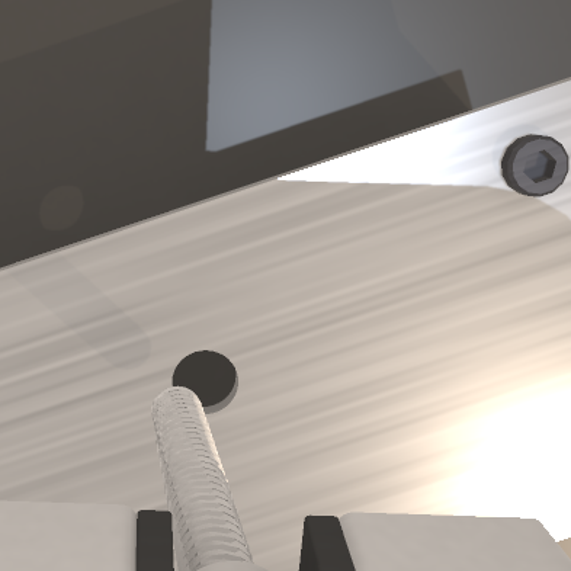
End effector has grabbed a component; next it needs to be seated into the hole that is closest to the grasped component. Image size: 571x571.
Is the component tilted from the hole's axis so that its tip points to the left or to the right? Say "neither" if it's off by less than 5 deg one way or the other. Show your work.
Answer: Tip at (176, 409)
20 mm back along its center line: (209, 543)
If it were straight, that would be at (194, 542)
The difference has a component of 15.1 px to the right
At about 18.18 px/mm, that's 15.1 / 18.18 = 0.8 mm
Its rear end leans asin(0.8 / 20) = 2° that way, so its tip points to the left
Answer: neither
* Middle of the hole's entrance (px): (205, 382)
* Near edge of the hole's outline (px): (199, 350)
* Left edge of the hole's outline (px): (172, 388)
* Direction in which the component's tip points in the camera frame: [-0.06, -0.16, 0.99]
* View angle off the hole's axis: 20 deg
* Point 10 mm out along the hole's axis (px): (216, 429)
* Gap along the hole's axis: 5.1 mm
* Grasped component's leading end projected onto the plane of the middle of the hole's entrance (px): (173, 386)
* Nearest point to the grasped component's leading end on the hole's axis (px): (210, 404)
